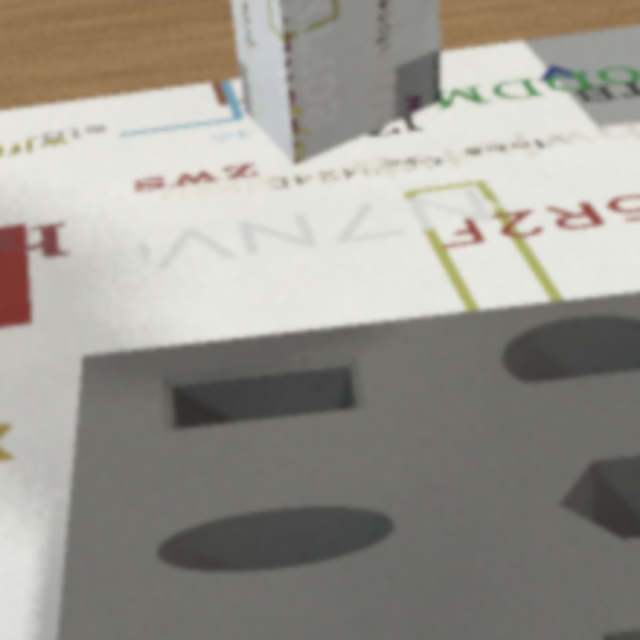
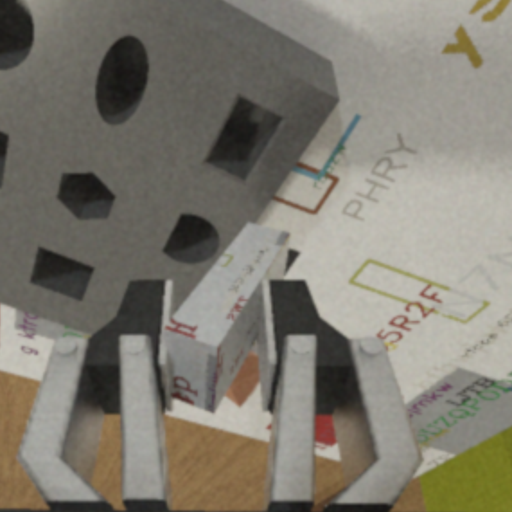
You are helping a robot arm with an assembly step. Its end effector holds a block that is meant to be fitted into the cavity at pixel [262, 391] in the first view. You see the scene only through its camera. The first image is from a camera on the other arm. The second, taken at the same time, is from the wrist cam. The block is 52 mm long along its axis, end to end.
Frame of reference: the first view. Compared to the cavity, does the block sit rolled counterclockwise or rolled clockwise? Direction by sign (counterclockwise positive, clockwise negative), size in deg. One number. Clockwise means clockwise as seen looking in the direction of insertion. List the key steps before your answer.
Across its tip, its midline runs from [269, 139] to [414, 76]
Matched to the cavity, that would run from [258, 115] to [427, 99]
So it's rolled about 26° counterclockwise
=> +26

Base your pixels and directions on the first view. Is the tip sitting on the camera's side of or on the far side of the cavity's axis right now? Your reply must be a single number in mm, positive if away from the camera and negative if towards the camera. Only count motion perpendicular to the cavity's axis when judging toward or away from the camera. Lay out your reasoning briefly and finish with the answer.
The first view: tip at [342, 107], cavity at [262, 391]
The second view: tip at [265, 259], cavity at [242, 142]
Let g be the gap along the axis, d the offset away from the first view's camera, and s the offset to the right in the first view
s ≈ 14.8 mm
In the first view it looks 35.0 mm out along the axis: 0.91 g + 0.41 d - 0.01 s = 35.0
In the second view it looks 10.0 mm across the axis (right is positive): 0.91 d - 0.41 s = 10.0
Solving: g = 30.7 mm, d = 17.7 mm
=> +17.7

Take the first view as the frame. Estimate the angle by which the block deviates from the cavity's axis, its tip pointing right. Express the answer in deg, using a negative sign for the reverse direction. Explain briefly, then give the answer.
Tip at [342, 107]
10 mm back along its center line: [338, 41]
If it were straight, that would be at [335, 28]
The difference has a component of 1.4 px right
At about 7.85 px/mm, that's 1.4 / 7.85 = 0.2 mm
Its back end leans asin(0.2 / 10) = 1° that way, so its tip points left
=> -1

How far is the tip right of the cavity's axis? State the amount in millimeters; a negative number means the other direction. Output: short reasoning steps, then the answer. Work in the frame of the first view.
Tip at [342, 107], cavity at [262, 391]
Gap along the axis ≈ 30.6 mm
Pushed straight in, it lands at [364, 326]
Its miss has a component of 108.8 px right
Scale that way ≈ 7.33 px/mm
Offset = 108.8 / 7.33 = 14.8 mm
=> +14.8

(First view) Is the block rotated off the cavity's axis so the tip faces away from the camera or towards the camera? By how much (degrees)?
Away, 21°

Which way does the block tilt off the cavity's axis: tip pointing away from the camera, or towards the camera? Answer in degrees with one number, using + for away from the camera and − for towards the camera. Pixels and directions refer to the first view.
+21
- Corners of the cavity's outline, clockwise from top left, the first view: [171, 378], [348, 358], [357, 404], [171, 426]
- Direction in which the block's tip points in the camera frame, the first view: [0.03, 0.55, 0.83]
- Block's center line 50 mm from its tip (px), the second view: [193, 367]
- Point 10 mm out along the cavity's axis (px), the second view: [241, 159]
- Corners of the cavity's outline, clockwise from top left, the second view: [239, 97], [283, 120], [245, 182], [205, 163]
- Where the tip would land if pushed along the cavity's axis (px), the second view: [266, 200]
